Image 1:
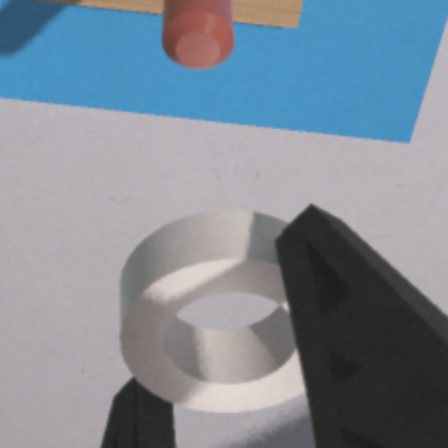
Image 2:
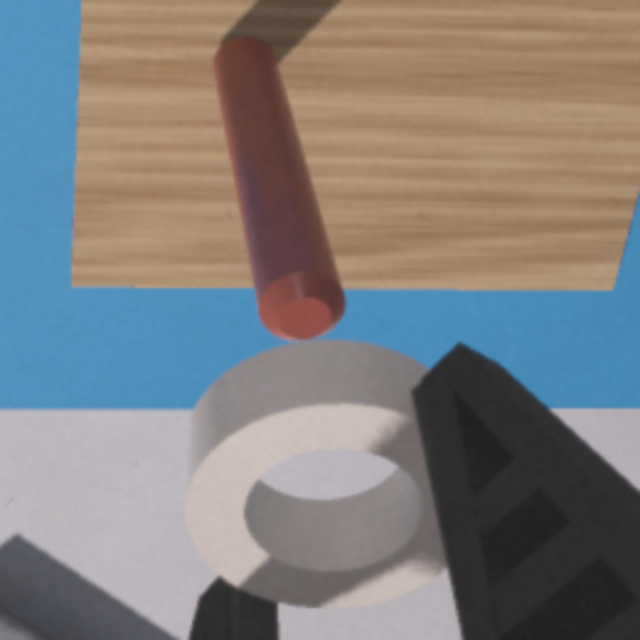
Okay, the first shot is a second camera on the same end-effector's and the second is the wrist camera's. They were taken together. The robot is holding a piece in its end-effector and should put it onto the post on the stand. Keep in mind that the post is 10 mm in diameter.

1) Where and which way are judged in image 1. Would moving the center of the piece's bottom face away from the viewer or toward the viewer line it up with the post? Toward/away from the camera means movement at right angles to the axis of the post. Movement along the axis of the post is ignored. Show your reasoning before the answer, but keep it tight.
Image 1: leading end at (224, 286), post at (197, 50)
Image 2: leading end at (324, 441), post at (305, 318)
Let g be the gap along the axis, d the offset away from image 1's camera, and s the offset to the right in image 1
s ≈ 2.7 mm
In image 1 it looks 26.8 mm out along the axis: 0.61 g + 0.8 d - 0.01 s = 26.8
In image 2 it looks 10.3 mm out along the axis: 0.67 g - 0.73 d - 0.11 s = 10.3
Solving: g = 28.6 mm, d = 11.7 mm
=> Toward

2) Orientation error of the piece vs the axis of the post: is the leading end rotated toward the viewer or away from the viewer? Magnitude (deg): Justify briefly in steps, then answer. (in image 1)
If it were straight, the piece would be seen about 50° from end-on
It's seen about 49° from end-on
Its rear end leans 50 - 49 = 1° toward the viewer, so its leading end points away from the viewer
=> Away, 1°

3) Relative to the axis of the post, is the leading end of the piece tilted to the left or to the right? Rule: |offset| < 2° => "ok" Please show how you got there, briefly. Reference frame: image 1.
Leading end at (224, 286)
10 mm back along its center line: (234, 362)
If it were straight, that would be at (226, 364)
The difference has a component of 7.9 px to the right
At about 9.57 px/mm, that's 7.9 / 9.57 = 0.8 mm
Its rear end leans asin(0.8 / 10) = 5° that way, so its leading end points to the left
=> Left
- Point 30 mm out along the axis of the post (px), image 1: (198, 219)
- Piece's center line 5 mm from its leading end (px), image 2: (330, 489)
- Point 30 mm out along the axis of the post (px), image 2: (359, 545)
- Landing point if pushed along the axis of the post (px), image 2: (277, 235)
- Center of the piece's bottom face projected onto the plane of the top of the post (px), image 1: (218, 117)

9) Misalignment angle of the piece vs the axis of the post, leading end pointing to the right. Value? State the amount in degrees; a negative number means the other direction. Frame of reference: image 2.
5
